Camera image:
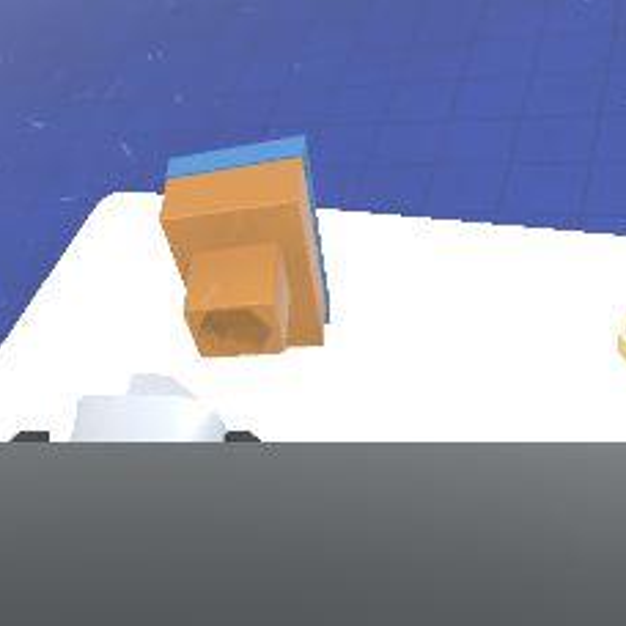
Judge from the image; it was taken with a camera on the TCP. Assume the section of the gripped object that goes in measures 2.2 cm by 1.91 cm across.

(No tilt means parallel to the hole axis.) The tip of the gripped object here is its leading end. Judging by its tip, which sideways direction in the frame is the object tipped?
Right
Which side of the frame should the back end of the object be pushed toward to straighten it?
Right
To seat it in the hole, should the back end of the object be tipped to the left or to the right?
right
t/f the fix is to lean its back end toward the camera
false
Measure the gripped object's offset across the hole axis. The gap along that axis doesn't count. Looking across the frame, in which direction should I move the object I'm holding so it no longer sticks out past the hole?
To the right.
